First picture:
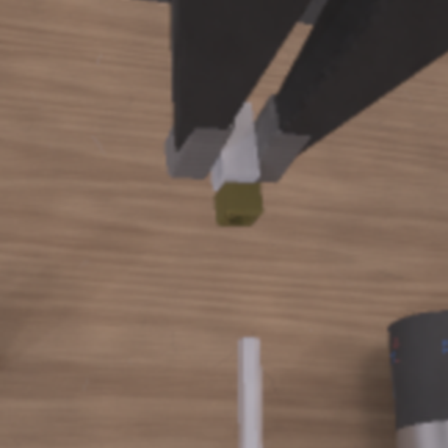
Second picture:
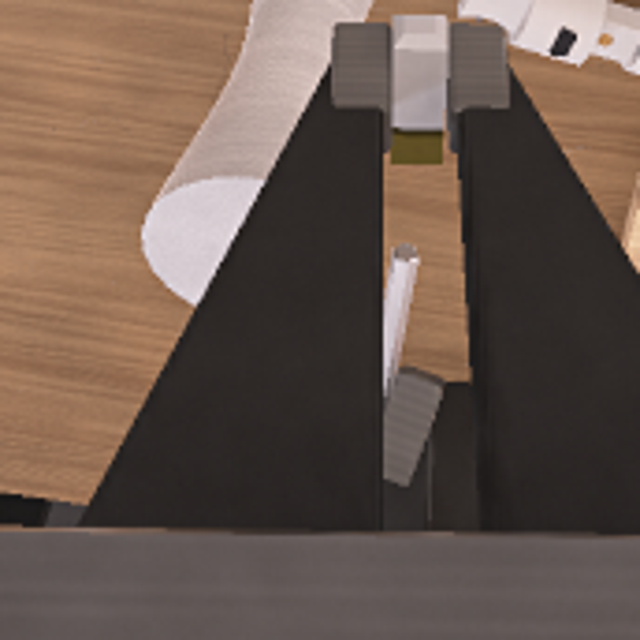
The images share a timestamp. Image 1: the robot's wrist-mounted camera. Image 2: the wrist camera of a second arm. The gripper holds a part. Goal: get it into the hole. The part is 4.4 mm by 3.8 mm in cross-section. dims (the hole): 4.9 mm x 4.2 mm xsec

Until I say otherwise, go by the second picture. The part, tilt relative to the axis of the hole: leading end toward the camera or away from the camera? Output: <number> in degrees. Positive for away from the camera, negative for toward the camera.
-1
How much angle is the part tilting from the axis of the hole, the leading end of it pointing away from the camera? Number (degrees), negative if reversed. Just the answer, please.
-1
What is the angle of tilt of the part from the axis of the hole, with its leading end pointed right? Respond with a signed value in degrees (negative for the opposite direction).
5
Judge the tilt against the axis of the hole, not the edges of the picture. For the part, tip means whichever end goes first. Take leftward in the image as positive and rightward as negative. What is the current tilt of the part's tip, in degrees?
-5°
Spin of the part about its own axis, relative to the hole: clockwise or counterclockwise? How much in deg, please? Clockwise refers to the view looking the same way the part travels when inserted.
Hard to tell from this view: somewhere between 7 degrees counterclockwise and 46 degrees counterclockwise. I'd look again from closer, or from another side.
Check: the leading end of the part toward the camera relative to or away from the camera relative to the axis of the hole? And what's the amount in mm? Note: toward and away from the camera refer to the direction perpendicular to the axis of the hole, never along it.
0 mm
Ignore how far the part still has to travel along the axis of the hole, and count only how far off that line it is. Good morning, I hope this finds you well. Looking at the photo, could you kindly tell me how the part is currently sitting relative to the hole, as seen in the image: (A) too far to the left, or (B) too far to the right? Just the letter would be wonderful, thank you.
A
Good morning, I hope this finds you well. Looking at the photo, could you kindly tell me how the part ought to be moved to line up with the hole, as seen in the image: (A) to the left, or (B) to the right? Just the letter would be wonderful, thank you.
B
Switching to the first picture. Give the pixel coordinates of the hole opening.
(240, 220)
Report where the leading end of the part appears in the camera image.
(248, 339)
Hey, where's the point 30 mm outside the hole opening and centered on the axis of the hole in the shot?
(256, 369)
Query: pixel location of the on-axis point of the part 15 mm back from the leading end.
(249, 416)
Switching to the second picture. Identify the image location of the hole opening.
(415, 149)
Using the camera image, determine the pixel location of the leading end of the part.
(406, 252)
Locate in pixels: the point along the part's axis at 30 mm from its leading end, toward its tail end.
(386, 359)
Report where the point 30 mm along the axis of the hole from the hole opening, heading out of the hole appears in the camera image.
(410, 278)
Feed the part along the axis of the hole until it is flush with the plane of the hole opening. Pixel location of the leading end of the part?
(409, 147)
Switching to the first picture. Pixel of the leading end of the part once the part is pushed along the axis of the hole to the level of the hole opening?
(235, 220)
